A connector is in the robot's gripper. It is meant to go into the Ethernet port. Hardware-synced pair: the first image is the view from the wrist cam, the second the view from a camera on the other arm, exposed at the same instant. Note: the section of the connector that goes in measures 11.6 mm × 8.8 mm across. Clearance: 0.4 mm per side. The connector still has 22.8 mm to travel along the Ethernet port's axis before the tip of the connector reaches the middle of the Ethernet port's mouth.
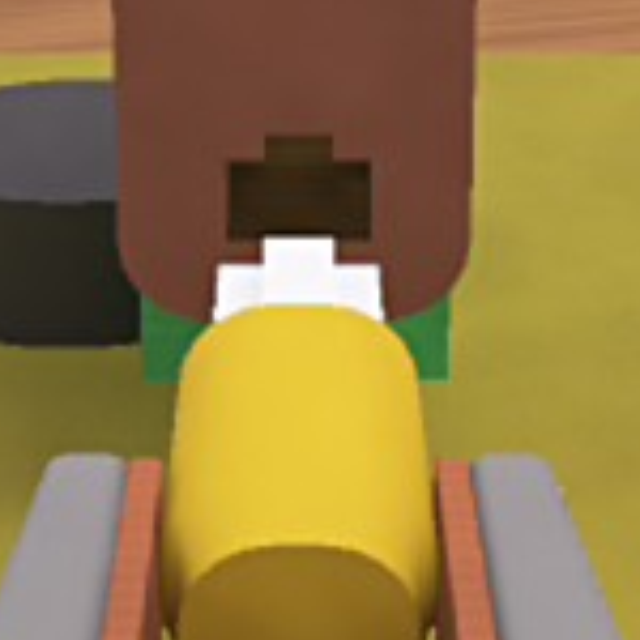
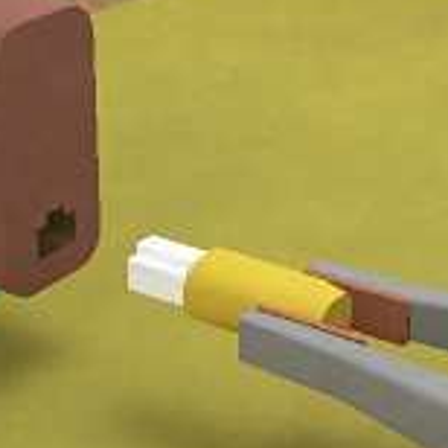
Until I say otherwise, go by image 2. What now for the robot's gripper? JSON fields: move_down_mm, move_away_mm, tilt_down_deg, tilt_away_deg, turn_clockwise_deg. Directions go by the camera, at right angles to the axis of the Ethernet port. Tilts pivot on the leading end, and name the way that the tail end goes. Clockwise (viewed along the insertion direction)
{"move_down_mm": -0.1, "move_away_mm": 0.0, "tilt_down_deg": 0, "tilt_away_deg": 0, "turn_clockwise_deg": 0}

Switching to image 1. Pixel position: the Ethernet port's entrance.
[298, 200]

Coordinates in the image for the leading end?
[298, 306]

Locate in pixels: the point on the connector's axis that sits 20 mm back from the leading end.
[298, 426]

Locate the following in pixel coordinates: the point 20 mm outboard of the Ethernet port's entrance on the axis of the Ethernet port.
[298, 291]

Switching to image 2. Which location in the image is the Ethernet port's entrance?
[56, 235]

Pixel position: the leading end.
[144, 263]

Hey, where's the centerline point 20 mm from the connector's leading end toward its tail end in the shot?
[225, 288]

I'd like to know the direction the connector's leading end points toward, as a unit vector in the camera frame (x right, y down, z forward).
[-0.89, -0.27, 0.37]

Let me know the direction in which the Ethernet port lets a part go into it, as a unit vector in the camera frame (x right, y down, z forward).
[-0.89, -0.27, 0.37]

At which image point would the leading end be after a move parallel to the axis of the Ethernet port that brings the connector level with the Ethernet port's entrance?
[56, 235]

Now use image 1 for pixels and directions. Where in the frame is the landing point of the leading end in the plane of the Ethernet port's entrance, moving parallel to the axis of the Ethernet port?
[298, 201]
